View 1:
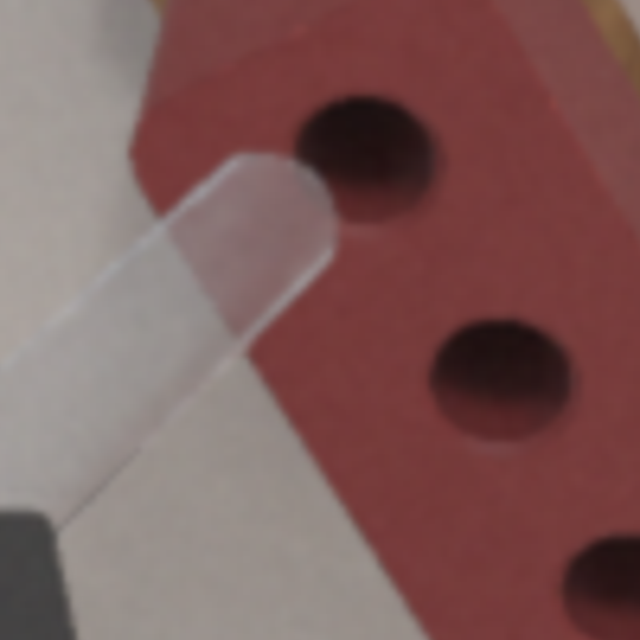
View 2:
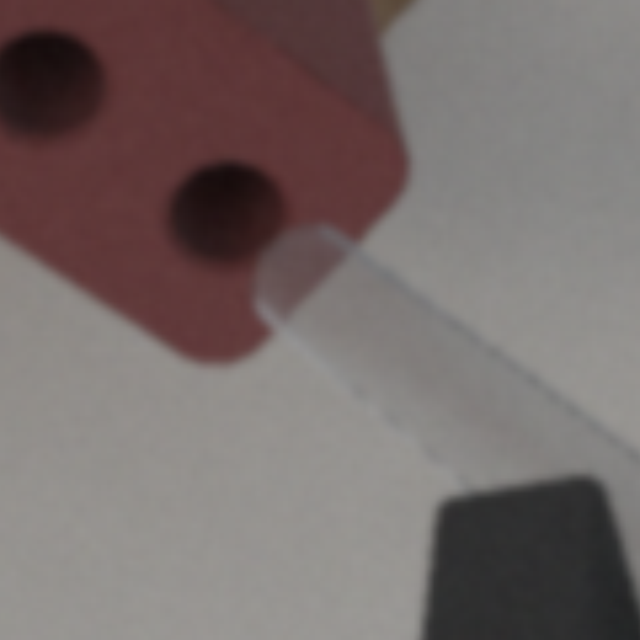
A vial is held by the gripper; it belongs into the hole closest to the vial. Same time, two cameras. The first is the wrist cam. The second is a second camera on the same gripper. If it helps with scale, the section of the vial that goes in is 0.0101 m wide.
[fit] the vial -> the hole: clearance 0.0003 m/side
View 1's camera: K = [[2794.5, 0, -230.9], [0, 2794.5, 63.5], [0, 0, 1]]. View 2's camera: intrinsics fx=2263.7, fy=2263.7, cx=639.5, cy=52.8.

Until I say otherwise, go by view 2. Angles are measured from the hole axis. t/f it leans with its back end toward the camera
true
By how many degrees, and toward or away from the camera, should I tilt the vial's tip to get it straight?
7 degrees, toward the camera.
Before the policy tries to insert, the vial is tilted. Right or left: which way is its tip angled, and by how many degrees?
Left, 20 degrees
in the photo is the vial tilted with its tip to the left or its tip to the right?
left
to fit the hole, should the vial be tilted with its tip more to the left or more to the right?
right
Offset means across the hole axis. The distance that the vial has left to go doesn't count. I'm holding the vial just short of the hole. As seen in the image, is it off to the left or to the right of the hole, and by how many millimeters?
To the right, 6.1 mm
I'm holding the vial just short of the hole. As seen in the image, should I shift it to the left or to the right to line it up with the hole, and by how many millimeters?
To the left, 6.1 mm
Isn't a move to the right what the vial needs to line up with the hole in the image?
No
